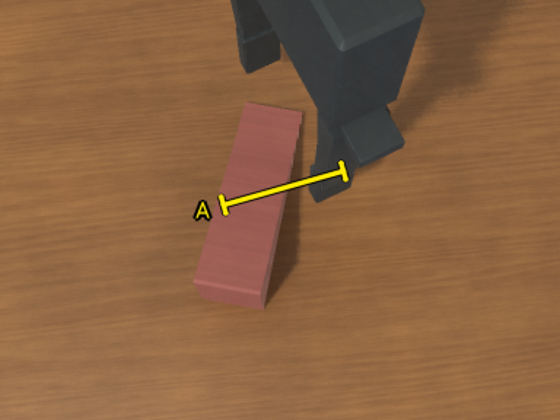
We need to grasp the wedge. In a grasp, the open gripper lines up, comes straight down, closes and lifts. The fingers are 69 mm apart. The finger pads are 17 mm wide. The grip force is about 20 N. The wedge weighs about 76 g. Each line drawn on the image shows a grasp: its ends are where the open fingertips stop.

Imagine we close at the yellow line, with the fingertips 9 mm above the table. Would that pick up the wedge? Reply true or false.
false
